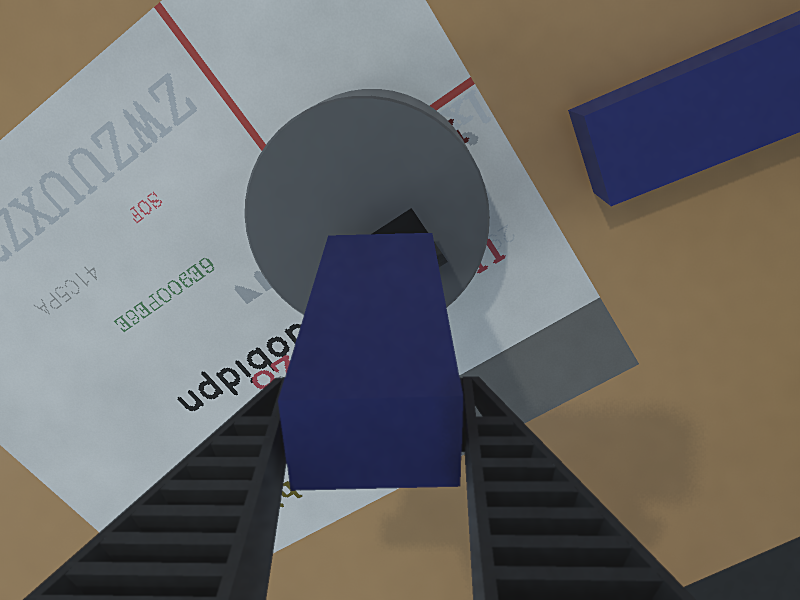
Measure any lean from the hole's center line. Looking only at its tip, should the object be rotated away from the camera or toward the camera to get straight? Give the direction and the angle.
Away from the camera, 2°
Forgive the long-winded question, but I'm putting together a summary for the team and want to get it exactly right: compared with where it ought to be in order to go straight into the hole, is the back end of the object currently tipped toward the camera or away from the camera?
Away
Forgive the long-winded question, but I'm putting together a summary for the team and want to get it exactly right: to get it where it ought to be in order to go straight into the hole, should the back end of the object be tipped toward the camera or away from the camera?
Toward
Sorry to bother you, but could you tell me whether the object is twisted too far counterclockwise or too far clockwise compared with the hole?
Clockwise
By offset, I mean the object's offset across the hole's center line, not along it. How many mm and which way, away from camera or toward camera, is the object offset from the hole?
1 mm toward the camera.
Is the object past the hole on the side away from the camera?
No
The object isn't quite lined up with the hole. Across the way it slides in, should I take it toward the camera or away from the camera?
away
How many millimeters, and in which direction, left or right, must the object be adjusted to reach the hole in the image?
2 mm, right
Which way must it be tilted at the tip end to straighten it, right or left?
right
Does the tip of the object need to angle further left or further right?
Further right
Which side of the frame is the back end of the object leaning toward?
Right
